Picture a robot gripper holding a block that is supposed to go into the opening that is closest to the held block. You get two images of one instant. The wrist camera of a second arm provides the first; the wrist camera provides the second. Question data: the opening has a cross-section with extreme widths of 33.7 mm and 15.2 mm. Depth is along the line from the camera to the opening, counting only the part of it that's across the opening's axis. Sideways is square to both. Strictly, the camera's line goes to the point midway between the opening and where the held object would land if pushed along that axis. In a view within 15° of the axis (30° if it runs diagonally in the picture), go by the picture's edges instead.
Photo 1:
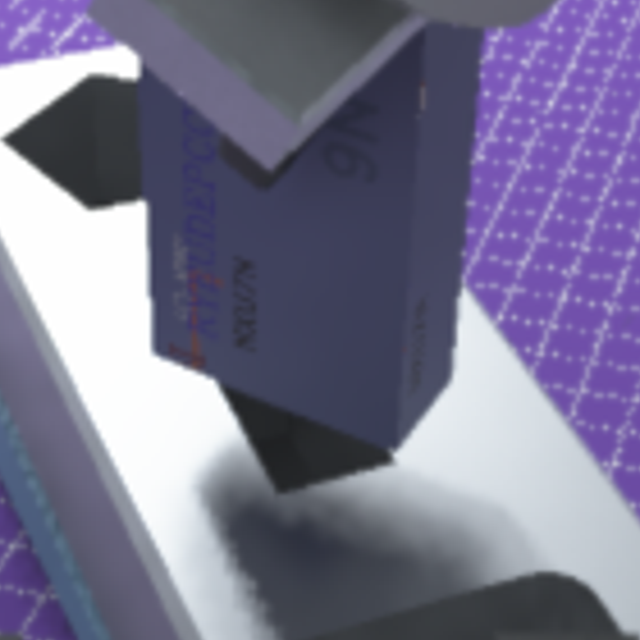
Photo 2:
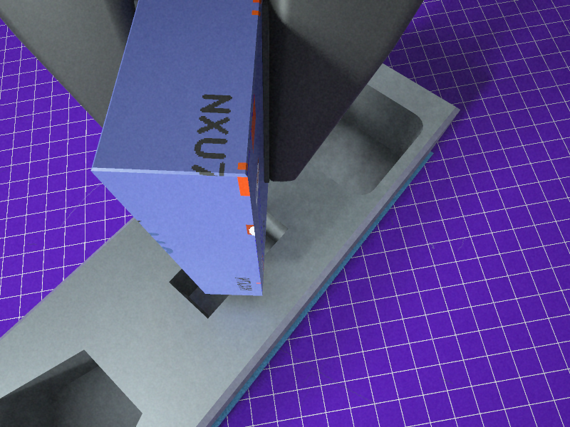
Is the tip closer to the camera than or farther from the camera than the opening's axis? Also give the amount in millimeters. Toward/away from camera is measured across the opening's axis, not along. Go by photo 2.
2 mm farther
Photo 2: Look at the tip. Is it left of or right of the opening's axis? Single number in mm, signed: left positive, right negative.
-4
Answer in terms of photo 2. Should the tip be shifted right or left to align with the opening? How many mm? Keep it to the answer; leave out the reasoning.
4 mm left
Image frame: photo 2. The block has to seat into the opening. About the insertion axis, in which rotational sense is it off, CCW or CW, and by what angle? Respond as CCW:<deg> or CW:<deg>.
CCW:38
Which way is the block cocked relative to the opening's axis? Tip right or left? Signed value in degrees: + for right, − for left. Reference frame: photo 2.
-1
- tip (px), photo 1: [301, 369]
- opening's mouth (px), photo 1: [285, 390]
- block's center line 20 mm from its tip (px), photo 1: [304, 235]
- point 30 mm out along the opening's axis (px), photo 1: [289, 188]
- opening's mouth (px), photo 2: [230, 254]
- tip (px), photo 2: [239, 234]
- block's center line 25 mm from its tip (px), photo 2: [229, 193]
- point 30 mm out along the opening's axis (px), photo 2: [212, 214]
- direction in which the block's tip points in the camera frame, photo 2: [-0.04, 0.39, 0.92]
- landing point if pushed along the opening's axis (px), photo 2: [241, 242]
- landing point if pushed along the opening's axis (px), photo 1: [300, 414]
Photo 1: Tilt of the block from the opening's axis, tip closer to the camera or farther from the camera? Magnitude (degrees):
1 deg farther
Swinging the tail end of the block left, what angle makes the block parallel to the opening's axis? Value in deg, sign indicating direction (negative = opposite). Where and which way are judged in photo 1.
0
